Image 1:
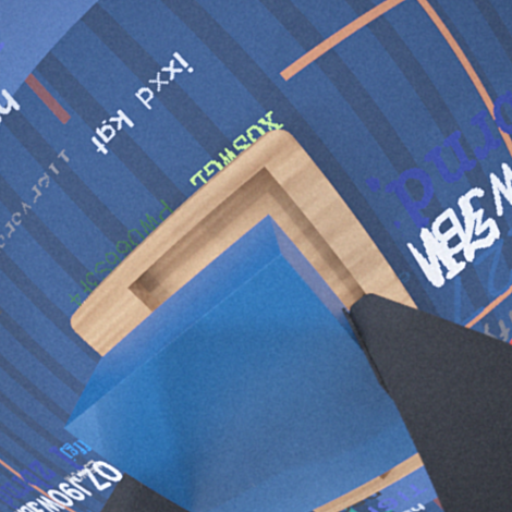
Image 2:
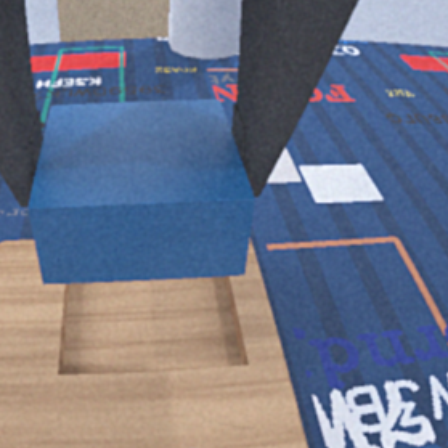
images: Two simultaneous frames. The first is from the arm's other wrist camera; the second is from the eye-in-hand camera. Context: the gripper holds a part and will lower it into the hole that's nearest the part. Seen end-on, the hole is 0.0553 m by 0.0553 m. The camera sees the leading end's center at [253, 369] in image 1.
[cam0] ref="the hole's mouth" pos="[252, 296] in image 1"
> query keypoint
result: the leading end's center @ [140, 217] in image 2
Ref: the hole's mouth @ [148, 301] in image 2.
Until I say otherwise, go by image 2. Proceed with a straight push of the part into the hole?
Yes. It's lined up and straight, so slide it straight in.
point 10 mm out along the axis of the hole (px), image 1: [253, 311]
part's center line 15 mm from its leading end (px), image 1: [255, 415]
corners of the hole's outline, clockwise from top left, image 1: [127, 287], [264, 166], [373, 303], [243, 394]
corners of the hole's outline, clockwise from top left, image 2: [68, 248], [221, 241], [248, 364], [57, 374]
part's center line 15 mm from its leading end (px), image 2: [139, 172]
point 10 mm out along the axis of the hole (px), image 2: [148, 279]
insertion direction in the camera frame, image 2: [0.00, 0.79, 0.61]
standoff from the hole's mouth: 35 mm
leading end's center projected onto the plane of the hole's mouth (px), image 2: [143, 303]
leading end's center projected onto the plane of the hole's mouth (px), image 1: [250, 301]
